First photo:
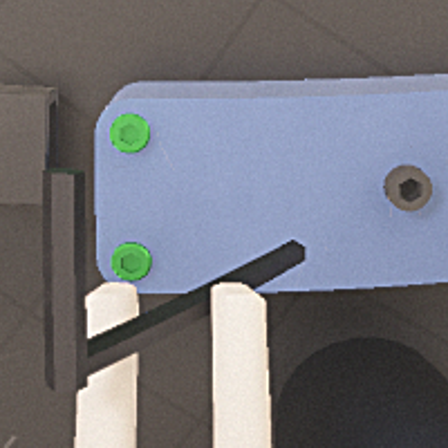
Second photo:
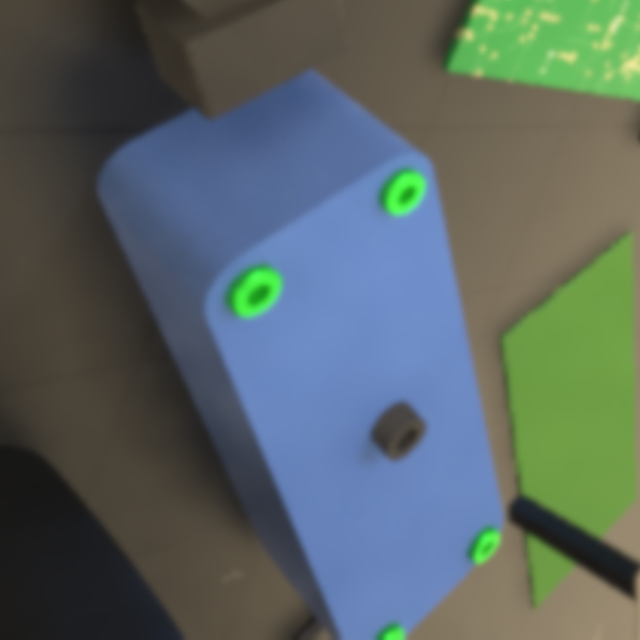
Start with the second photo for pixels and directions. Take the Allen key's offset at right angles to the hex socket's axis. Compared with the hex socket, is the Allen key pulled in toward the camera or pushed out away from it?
Pulled in
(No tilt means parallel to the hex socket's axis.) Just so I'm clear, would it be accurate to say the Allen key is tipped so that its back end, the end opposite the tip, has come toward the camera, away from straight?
Yes
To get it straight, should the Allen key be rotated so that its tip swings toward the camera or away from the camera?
Toward the camera
